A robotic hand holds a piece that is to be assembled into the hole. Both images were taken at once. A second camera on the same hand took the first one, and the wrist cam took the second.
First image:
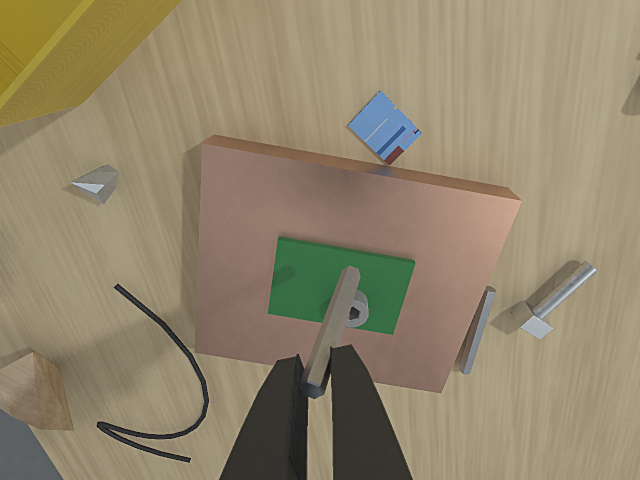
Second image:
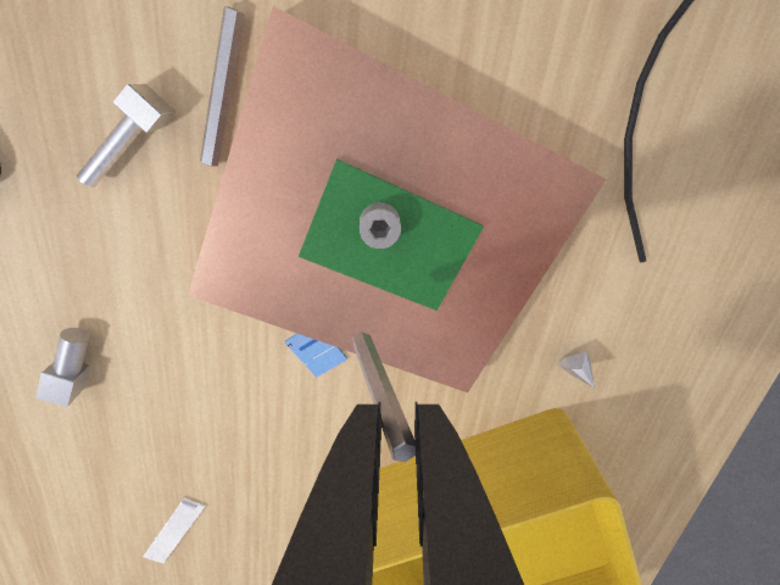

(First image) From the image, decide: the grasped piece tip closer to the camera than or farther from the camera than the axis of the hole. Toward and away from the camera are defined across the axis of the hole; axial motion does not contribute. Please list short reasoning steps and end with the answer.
The first image: leading end at (351, 272), hole at (351, 314)
The second image: leading end at (361, 339), hole at (380, 229)
Let g be the gap along the axis, d the offset away from the first image's camera, and s the offset to the right in the first image
s ≈ 0.6 mm
In the first image it looks -18.8 mm out along the axis: 0.6 g + 0.8 d = -18.8
In the second image it looks 47.9 mm out along the axis: 0.31 g - 0.92 d - 0.24 s = 47.9
Solving: g = 26.4 mm, d = -43.3 mm
Answer: closer
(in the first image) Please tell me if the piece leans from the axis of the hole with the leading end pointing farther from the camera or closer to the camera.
closer
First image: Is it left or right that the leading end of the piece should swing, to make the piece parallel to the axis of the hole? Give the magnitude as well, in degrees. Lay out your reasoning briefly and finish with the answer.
Leading end at (351, 272)
50 mm back along its center line: (325, 349)
If it were straight, that would be at (353, 345)
The difference has a component of 29.0 px left
At about 2.8 px/mm, that's 29.0 / 2.8 = 10.4 mm
Its back end leans asin(10.4 / 50) = 12° that way, so its leading end points right
Answer: left, 12°
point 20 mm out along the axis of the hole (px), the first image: (352, 337)
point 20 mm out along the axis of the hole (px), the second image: (381, 244)
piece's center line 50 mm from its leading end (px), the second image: (389, 413)
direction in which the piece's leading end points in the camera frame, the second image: [-0.27, -0.41, 0.87]
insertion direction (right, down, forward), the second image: [-0.06, -0.43, 0.90]
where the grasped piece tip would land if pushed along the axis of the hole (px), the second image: (362, 310)
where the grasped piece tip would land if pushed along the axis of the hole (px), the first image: (350, 246)
